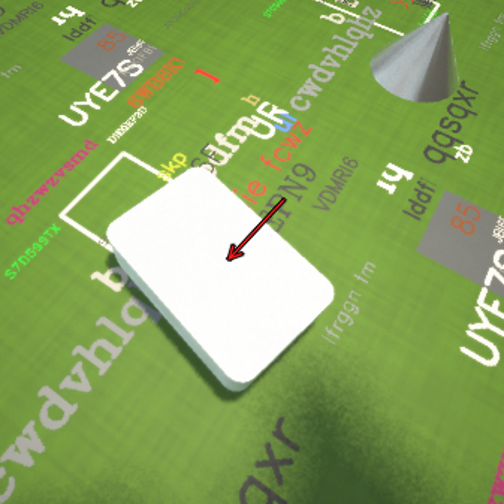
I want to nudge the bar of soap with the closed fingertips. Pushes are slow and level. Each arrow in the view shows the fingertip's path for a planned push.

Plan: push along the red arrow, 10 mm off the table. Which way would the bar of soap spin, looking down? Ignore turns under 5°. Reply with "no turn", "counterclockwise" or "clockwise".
no turn
